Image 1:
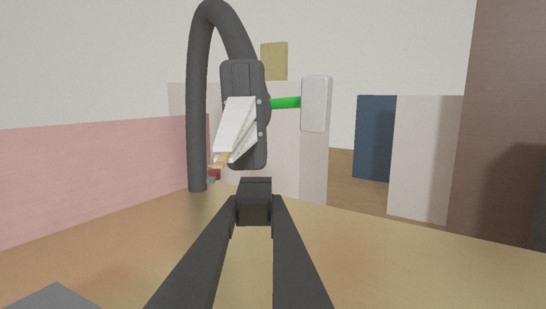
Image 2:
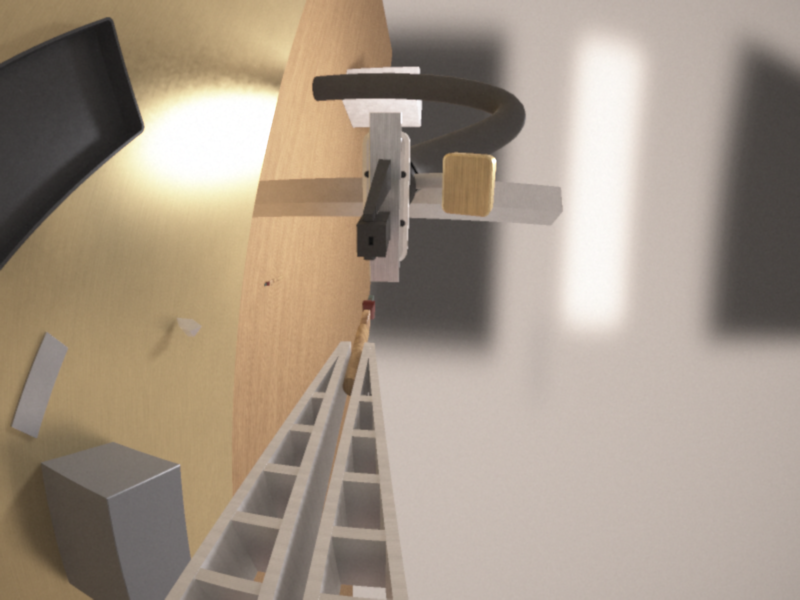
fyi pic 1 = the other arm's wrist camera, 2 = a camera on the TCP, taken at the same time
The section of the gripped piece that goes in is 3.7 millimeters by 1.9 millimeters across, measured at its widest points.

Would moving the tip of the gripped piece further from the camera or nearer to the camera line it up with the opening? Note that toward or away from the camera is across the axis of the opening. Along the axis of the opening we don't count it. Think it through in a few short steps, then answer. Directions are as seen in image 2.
Image 2: leading end at (371, 298), opening at (371, 241)
Image 1: leading end at (210, 182), opening at (256, 189)
Let g be the gap along the axis, d the offset away from image 2's camera, and s the offset to the right in image 2
s ≈ 7.1 mm
In image 2 it looks 22.5 mm out along the axis: 0.29 g + 0.96 d - 0.07 s = 22.5
In image 1 it looks 0.2 mm out along the axis: 0.41 g - 0.4 d + 0.82 s = 0.2
Solving: g = 7.5 mm, d = 21.7 mm
=> Nearer
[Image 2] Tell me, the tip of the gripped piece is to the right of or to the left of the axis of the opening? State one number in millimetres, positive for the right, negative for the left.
7.1
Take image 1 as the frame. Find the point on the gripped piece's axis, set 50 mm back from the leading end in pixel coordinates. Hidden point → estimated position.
(226, 152)
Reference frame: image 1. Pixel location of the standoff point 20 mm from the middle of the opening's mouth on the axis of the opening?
(258, 173)
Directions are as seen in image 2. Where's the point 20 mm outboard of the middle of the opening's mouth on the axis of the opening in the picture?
(365, 255)
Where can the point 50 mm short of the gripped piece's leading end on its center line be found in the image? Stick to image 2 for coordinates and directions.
(355, 365)
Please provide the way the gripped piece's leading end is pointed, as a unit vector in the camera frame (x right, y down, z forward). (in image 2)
[0.03, -0.41, 0.91]
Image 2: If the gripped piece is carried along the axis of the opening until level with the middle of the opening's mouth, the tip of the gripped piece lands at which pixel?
(372, 291)
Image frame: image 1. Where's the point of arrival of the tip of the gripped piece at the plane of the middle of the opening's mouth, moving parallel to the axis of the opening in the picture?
(206, 188)
